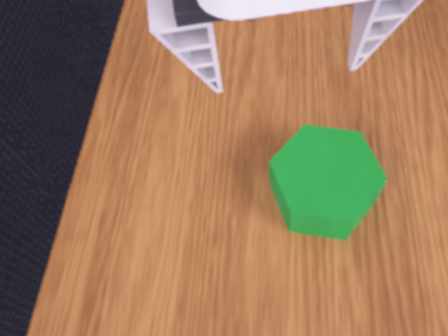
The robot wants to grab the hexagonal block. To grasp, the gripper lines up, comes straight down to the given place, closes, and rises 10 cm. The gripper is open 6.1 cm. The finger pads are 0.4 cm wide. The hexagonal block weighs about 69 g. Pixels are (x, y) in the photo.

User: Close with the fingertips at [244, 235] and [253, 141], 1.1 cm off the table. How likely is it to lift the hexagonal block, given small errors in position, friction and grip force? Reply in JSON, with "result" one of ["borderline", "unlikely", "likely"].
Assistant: {"result": "unlikely"}
